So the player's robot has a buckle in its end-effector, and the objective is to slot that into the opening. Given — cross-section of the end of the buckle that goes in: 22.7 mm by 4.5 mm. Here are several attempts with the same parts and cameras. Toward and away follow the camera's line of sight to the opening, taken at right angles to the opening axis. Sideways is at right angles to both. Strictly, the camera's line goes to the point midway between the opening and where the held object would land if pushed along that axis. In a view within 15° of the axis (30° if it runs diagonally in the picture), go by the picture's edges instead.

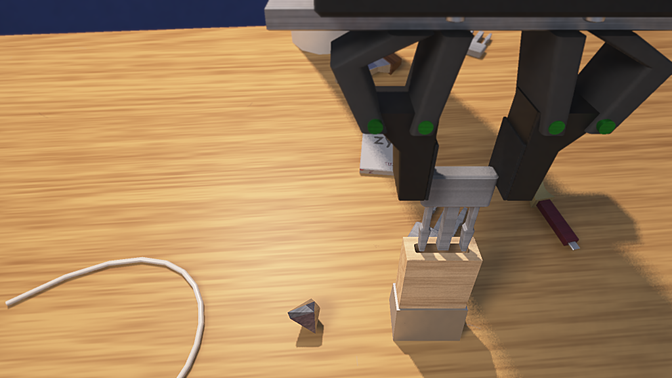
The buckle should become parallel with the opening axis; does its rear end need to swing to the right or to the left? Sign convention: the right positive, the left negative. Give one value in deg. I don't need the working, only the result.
0

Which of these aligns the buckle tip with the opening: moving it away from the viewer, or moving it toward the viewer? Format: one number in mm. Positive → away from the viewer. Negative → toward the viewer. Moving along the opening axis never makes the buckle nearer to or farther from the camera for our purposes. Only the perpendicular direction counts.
0.0

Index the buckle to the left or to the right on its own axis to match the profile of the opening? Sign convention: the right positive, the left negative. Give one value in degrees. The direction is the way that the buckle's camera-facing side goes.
0

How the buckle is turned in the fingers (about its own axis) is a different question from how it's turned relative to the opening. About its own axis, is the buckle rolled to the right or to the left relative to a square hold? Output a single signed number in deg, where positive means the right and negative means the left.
0
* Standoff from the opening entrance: 0.6 mm

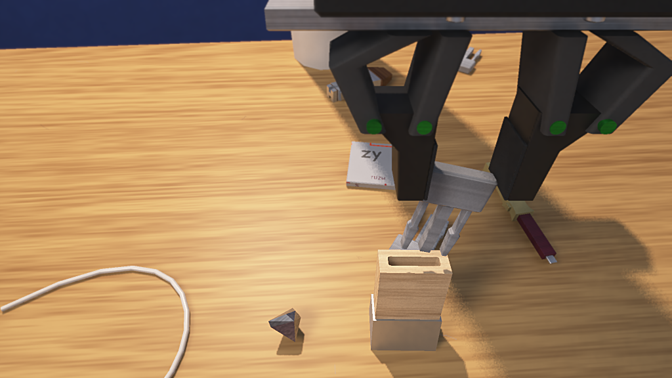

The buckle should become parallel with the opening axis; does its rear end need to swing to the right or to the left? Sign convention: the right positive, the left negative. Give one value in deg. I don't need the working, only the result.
-12

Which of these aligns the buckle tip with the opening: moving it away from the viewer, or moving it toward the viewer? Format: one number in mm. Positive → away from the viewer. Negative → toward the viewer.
+2.5

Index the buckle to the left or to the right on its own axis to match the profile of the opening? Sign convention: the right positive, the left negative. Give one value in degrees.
-1

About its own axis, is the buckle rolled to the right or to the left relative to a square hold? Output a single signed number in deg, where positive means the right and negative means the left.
0
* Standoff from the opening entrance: 11.6 mm

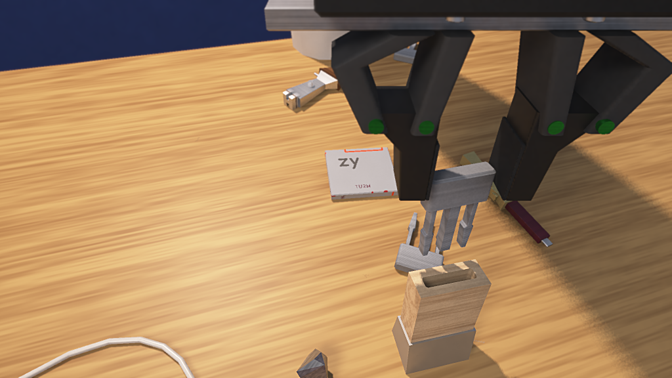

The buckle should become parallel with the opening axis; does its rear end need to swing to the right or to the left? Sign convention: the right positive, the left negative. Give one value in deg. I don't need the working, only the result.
0

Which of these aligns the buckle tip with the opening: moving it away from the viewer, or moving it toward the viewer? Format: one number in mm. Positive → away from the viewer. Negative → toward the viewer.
-7.9

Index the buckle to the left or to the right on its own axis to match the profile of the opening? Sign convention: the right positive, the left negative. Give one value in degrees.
-2

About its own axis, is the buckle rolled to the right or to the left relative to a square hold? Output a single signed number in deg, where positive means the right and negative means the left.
+15
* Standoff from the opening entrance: 8.5 mm

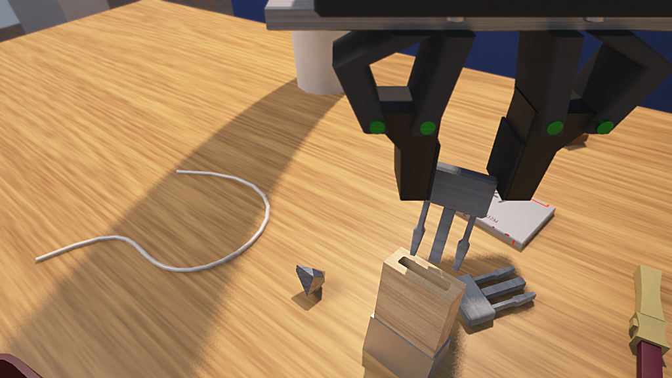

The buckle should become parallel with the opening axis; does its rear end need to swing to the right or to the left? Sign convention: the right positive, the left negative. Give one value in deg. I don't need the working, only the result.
-1

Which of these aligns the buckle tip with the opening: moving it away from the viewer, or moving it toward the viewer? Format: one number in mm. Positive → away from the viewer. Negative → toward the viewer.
-4.5

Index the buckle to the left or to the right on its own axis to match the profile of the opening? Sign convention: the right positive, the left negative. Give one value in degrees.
-16

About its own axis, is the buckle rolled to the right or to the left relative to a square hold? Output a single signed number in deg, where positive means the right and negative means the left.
-25
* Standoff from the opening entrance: 4.2 mm

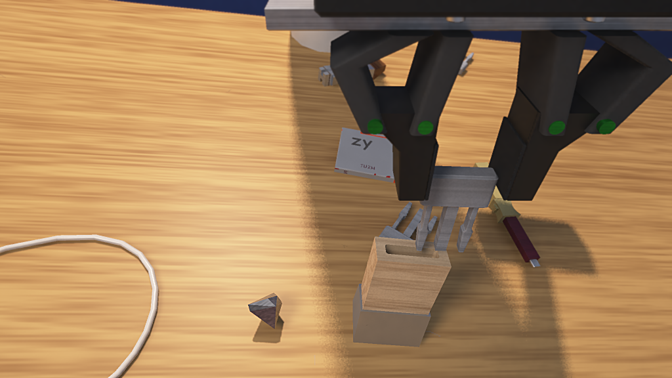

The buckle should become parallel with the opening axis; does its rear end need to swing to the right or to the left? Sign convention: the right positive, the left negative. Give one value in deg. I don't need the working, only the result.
+5

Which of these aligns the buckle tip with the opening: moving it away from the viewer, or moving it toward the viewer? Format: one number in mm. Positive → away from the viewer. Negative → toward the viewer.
-6.2

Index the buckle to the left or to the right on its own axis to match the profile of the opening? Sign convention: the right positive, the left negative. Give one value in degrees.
+1

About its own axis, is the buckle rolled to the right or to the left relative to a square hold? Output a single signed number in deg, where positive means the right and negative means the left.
-1
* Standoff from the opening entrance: 2.5 mm

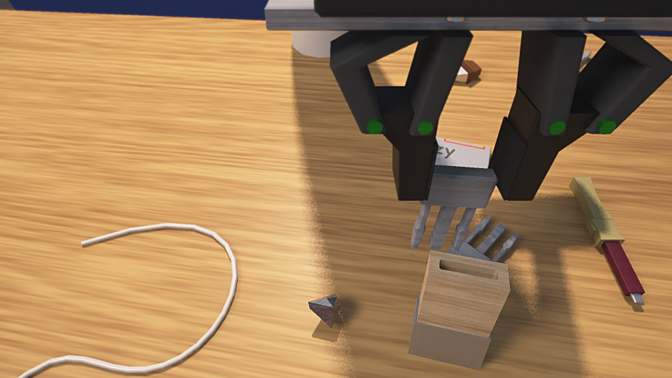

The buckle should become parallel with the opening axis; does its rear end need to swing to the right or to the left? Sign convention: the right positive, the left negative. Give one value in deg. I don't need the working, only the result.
-5

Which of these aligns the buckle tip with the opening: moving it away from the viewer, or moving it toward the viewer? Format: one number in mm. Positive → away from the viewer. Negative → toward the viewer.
-5.7

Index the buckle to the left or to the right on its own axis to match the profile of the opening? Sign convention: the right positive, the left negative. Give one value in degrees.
-14

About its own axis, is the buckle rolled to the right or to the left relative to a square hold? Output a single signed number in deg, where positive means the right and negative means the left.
0
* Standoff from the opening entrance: 1.5 mm

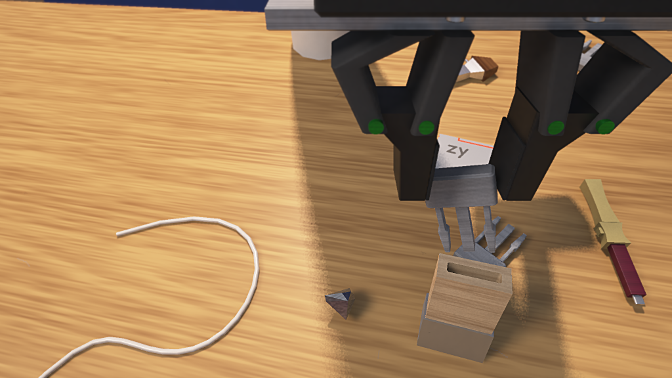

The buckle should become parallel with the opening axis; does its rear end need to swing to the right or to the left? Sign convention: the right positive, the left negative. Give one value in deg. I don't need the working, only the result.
+18

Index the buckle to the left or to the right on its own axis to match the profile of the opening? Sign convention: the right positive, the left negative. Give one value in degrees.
0

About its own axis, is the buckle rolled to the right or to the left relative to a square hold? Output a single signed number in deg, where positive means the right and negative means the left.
-18
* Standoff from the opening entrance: 14.1 mm

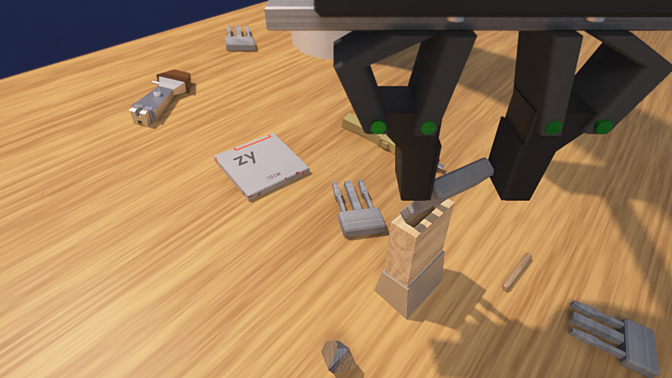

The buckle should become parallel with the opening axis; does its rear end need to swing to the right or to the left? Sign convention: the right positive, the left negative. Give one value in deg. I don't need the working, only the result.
-19

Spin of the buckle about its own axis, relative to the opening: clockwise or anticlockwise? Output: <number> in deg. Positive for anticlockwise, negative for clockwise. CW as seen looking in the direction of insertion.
-17

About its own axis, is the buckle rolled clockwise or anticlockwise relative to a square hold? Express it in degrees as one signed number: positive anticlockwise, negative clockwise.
+26
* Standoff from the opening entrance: 2.1 mm
